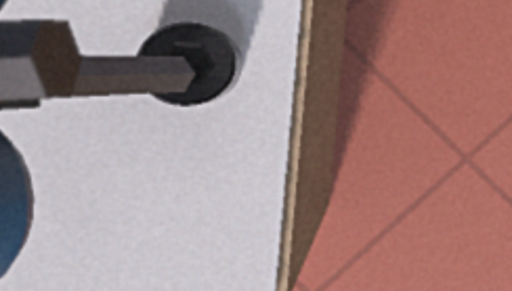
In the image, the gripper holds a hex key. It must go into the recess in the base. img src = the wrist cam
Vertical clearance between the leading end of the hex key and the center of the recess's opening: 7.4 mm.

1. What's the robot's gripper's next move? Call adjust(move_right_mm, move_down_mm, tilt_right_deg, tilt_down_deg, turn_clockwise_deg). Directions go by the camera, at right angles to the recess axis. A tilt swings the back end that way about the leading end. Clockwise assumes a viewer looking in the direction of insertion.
adjust(0.1, -1.3, 14, 0, 7)

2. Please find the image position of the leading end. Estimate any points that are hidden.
[173, 74]

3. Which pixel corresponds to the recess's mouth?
[186, 64]

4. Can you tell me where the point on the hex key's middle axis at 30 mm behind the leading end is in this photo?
[7, 77]

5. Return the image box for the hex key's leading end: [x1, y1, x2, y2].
[152, 56, 194, 92]

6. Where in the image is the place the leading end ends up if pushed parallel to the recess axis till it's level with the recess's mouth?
[185, 74]

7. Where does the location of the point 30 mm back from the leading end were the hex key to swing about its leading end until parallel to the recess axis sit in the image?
[110, 75]

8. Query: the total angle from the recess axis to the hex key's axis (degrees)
14 deg
